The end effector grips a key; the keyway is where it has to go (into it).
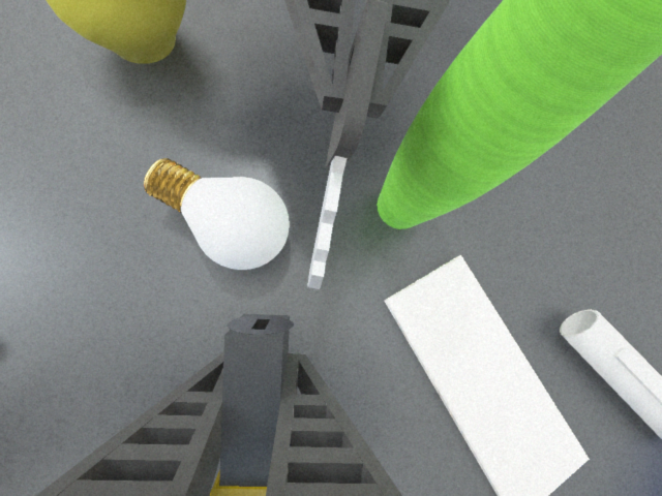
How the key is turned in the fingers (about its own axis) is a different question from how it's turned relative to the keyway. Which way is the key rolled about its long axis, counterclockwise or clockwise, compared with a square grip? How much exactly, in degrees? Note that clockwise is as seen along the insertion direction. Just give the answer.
counterclockwise, 2 deg

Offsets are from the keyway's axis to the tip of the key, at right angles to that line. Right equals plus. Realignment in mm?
-10 mm

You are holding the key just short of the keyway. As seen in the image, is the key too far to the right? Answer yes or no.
Yes

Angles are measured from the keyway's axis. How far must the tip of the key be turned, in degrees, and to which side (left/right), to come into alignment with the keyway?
9 degrees, right

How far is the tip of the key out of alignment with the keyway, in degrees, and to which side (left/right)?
9 degrees, left

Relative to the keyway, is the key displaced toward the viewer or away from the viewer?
Away from the viewer

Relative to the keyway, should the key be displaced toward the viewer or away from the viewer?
Toward the viewer

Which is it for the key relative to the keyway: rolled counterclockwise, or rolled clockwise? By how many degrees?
counterclockwise, 5 deg
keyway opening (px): [261, 324]
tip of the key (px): [313, 287]
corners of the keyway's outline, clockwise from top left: [257, 319], [270, 319], [264, 330], [250, 329]
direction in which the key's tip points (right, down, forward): [-0.20, 0.98, 0.02]
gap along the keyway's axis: 8 mm
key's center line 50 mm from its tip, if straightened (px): [325, 42]
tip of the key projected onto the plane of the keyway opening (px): [311, 323]
